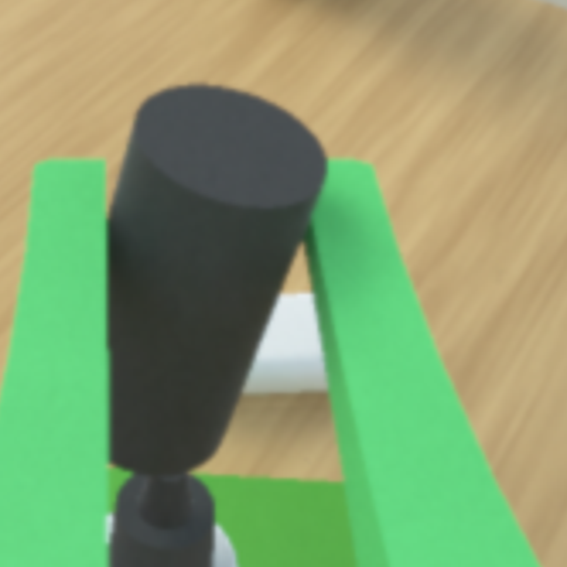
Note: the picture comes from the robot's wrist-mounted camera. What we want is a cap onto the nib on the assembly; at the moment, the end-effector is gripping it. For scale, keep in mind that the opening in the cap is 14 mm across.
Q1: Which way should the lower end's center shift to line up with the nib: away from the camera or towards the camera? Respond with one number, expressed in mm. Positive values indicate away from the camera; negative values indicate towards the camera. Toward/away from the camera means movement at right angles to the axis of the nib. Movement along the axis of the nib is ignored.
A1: 2.9

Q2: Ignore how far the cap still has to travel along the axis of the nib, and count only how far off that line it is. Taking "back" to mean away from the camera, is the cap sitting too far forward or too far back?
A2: too far forward

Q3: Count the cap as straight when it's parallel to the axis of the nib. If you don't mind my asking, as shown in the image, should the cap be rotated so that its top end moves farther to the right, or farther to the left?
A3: Its top end should move 10° farther to the left.

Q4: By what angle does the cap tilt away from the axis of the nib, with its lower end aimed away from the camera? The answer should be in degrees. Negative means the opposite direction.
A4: -1
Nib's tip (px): (169, 468)
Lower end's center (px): (142, 409)
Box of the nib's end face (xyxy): [152, 454, 186, 481]
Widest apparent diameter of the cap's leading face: 171 px
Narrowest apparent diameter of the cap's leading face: 124 px
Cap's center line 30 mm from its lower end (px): (216, 188)
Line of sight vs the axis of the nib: 40 degrees
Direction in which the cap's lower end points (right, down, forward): [-0.21, 0.79, 0.58]

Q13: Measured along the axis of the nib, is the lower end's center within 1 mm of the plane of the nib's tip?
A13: No
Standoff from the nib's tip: 12.2 mm
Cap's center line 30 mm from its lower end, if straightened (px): (160, 183)
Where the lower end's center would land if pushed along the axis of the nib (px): (136, 485)
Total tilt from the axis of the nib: 10 degrees
